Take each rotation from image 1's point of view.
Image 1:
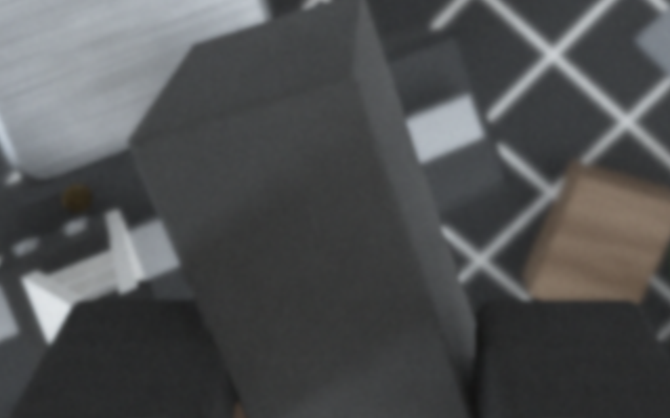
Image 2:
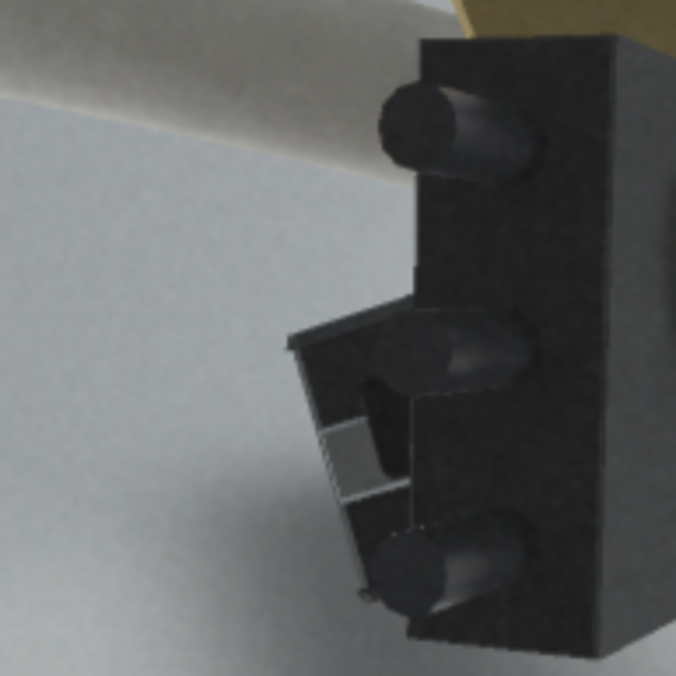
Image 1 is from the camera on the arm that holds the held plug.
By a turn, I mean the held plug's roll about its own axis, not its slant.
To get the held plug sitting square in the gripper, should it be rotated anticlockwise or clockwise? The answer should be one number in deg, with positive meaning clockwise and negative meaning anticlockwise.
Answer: 19
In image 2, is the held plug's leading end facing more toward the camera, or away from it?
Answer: toward
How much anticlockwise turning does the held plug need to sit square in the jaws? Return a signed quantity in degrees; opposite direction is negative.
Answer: -19
